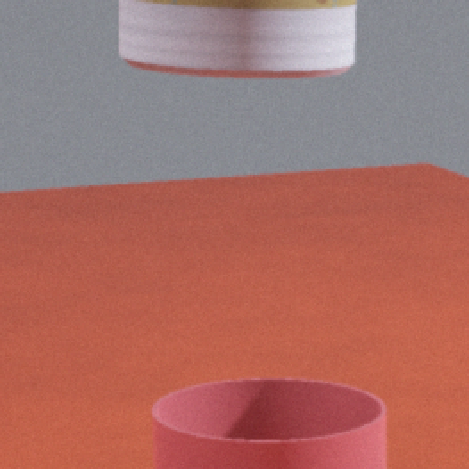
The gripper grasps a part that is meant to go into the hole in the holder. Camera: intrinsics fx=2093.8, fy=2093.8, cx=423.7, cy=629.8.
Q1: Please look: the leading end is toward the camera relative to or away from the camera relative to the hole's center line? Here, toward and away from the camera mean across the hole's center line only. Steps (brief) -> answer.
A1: Leading end at (237, 66), hole at (269, 408)
Gap along the axis ≈ 86.2 mm
Pushed straight in, it lands at (244, 404)
Its miss has a component of 4.6 px away from the camera
Scale that way ≈ 1.04 px/mm
Offset = 4.6 / 1.04 = 4.4 mm
Final answer: away
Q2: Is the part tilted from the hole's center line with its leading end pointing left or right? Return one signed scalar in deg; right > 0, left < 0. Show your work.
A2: Leading end at (237, 66)
10 mm back along its center line: (237, 24)
If it were straight, that would be at (236, 24)
The difference has a component of 1.2 px right
At about 4.09 px/mm, that's 1.2 / 4.09 = 0.3 mm
Its rear end leans asin(0.3 / 10) = 2° that way, so its leading end points left
Final answer: -2
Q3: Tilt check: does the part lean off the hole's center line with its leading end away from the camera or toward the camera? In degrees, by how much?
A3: toward, 1 degree
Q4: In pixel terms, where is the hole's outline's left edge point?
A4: (156, 409)
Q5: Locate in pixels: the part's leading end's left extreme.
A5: (128, 62)
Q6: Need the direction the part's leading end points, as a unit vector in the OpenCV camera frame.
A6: [-0.04, 0.93, 0.35]
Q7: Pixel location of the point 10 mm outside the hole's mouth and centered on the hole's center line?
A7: (268, 371)
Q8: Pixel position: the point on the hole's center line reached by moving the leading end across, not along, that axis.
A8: (264, 68)
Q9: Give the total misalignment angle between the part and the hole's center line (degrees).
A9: 2 degrees
